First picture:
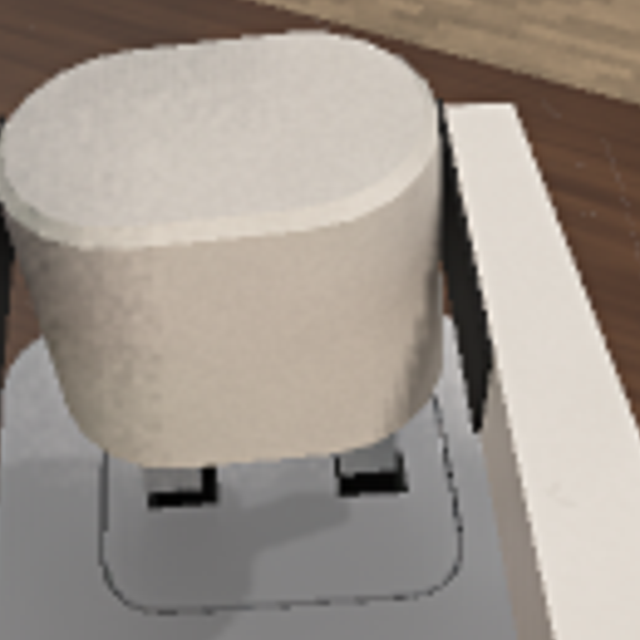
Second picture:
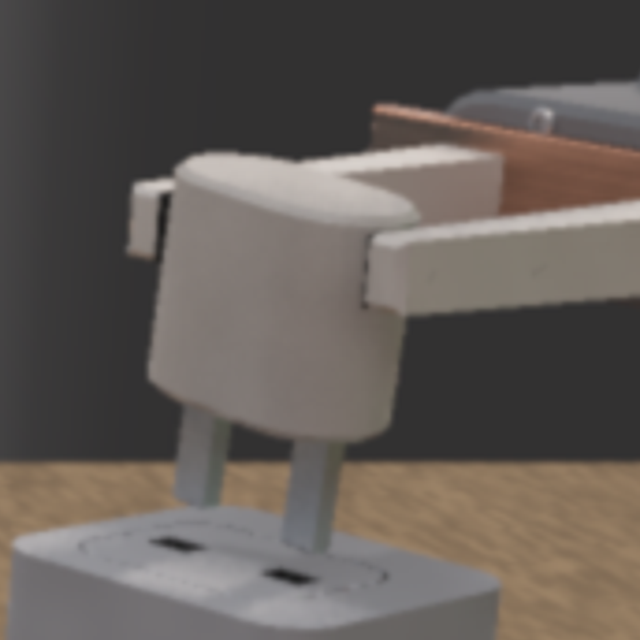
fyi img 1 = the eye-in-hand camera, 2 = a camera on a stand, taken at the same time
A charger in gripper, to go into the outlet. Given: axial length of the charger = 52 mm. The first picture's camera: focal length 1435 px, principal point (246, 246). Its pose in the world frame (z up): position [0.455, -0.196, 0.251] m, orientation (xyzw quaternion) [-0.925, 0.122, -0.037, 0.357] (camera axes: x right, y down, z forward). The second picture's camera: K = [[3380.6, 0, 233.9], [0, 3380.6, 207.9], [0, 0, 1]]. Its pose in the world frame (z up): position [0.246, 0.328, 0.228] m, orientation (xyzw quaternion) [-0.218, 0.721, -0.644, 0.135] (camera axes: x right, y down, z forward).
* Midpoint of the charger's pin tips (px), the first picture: (270, 469)
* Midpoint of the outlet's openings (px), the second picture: (233, 560)
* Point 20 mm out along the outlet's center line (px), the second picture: (244, 429)
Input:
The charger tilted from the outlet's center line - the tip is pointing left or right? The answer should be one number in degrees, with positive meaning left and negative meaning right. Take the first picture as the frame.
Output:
-5
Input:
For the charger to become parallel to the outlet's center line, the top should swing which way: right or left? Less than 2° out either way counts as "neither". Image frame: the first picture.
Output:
Right
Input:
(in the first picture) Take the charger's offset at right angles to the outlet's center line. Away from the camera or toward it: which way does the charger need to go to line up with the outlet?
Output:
away
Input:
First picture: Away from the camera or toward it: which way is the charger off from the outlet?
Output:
toward
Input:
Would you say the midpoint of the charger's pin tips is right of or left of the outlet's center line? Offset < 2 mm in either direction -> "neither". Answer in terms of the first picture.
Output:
neither
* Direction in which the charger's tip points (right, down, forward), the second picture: [-0.13, 0.97, 0.21]
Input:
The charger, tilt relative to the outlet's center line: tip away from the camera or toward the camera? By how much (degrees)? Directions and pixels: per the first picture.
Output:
Toward, 1°
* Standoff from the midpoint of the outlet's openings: 5.3 mm
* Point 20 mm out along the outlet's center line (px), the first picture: (276, 376)
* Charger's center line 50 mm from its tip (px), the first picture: (215, 145)
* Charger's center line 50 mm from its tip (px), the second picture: (295, 201)
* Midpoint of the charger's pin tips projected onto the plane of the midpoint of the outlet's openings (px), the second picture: (246, 559)
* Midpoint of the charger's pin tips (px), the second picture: (249, 525)
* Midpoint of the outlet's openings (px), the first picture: (276, 479)
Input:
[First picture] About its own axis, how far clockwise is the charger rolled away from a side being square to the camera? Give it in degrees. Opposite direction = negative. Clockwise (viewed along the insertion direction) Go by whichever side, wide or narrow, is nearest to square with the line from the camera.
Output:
5
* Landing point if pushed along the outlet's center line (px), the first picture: (271, 495)
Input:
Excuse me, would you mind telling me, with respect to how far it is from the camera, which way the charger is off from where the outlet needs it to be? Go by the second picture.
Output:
Too far from the camera
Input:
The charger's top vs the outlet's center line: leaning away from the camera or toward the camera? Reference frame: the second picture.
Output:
Toward
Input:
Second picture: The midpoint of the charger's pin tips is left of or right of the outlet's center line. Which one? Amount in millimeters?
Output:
Right, 2.0 mm
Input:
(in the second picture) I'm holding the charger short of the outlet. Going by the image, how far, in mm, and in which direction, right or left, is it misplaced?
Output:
2.0 mm, right
